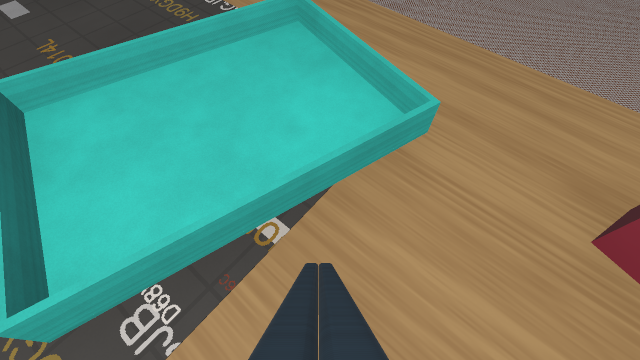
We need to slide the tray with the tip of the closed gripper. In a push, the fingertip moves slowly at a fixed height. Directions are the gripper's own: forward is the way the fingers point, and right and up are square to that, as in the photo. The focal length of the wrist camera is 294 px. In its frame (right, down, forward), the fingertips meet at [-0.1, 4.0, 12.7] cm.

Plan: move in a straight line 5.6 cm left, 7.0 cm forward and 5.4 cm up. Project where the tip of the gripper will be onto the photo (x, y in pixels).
[224, 123]

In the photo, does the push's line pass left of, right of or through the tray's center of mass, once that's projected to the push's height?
Through it

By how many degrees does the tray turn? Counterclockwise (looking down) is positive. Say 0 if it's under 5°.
0

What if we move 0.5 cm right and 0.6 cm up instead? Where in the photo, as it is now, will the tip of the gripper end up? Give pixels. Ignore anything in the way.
[330, 261]
